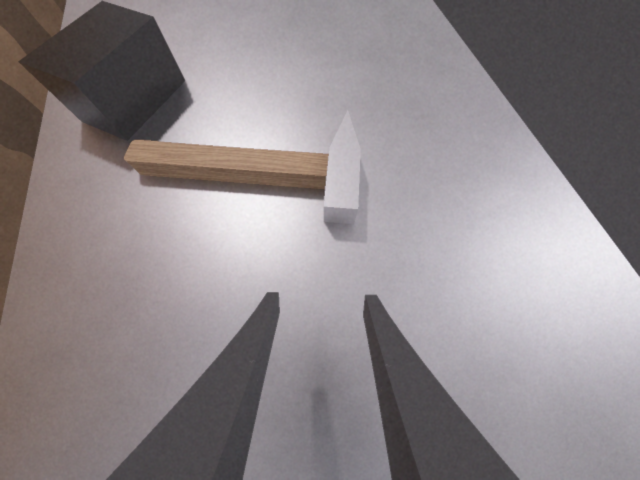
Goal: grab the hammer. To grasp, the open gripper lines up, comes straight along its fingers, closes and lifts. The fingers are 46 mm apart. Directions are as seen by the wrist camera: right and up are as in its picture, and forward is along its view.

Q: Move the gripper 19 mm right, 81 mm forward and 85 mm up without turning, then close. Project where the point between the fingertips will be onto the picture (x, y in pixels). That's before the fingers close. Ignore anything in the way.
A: [342, 181]

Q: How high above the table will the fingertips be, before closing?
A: 25 mm

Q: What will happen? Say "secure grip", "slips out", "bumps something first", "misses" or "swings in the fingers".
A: secure grip

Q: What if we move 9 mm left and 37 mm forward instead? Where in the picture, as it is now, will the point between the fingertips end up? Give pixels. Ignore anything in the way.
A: [308, 290]

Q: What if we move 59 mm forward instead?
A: [321, 284]

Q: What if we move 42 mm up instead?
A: [321, 225]

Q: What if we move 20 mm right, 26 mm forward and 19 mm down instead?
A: [351, 322]

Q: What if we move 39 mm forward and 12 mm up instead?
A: [321, 271]

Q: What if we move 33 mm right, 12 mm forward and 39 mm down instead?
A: [376, 364]

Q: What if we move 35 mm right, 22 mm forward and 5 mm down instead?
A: [377, 303]

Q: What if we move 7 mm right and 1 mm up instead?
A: [334, 300]
